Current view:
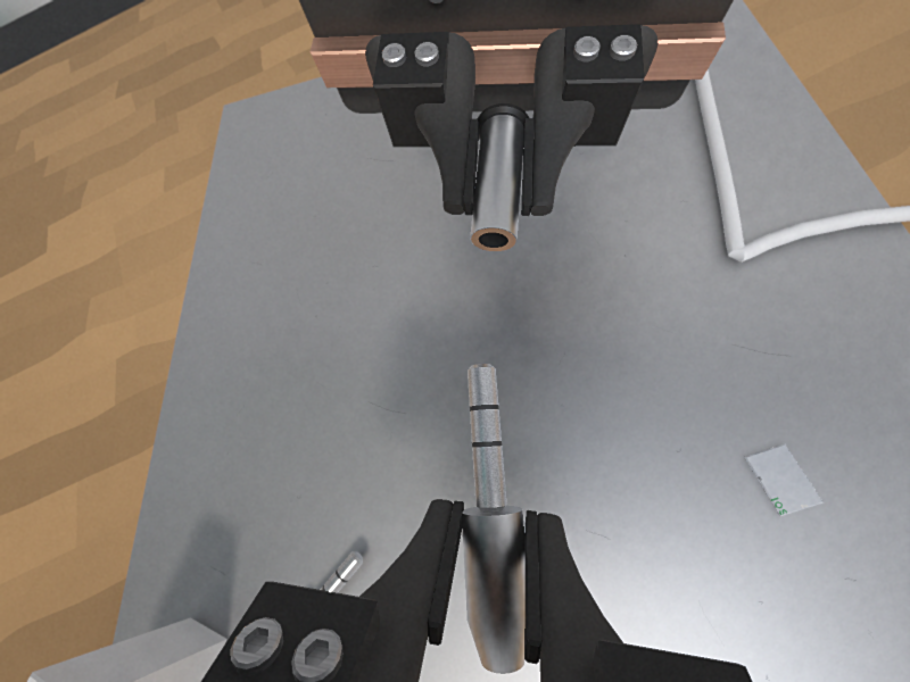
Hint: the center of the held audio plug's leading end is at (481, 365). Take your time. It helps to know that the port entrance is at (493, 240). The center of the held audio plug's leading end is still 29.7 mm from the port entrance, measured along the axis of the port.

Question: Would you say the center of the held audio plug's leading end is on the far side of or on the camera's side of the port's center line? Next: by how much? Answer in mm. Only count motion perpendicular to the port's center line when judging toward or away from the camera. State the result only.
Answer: far side, 3.0 mm

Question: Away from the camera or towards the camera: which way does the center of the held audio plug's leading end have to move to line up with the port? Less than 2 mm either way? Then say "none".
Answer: towards

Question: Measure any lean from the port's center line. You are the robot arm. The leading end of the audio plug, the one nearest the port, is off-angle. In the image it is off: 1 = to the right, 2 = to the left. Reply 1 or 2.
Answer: 2

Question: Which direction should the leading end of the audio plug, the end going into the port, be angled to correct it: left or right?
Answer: right
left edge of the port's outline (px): (478, 239)
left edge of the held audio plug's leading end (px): (471, 366)
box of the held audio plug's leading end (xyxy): [471, 363, 490, 367]
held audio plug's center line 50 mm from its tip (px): (500, 623)
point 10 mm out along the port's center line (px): (490, 279)
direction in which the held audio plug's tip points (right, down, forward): [-0.05, -0.96, 0.26]
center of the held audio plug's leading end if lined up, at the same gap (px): (482, 363)
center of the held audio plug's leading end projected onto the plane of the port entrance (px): (491, 246)
